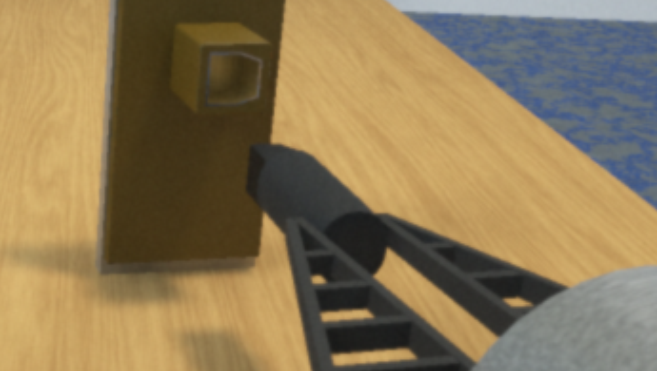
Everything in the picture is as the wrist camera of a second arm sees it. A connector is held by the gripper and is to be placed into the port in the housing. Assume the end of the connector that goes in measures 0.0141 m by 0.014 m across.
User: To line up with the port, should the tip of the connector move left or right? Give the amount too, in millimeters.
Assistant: Left, 6 mm
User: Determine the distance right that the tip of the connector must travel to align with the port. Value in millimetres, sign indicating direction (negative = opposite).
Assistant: -6
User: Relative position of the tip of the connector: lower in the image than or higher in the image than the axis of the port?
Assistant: Lower
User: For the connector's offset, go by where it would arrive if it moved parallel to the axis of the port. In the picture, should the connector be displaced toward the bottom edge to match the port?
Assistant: No
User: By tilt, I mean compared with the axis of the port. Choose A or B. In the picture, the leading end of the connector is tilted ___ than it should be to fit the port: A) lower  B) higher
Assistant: B
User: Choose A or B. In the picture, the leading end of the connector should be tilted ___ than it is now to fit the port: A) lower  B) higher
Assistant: A
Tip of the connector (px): (271, 166)
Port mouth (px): (233, 79)
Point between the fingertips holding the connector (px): (335, 224)
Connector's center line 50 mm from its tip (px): (349, 246)
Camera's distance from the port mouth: 31.5 cm
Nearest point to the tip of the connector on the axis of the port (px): (254, 95)
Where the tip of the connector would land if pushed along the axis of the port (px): (250, 147)
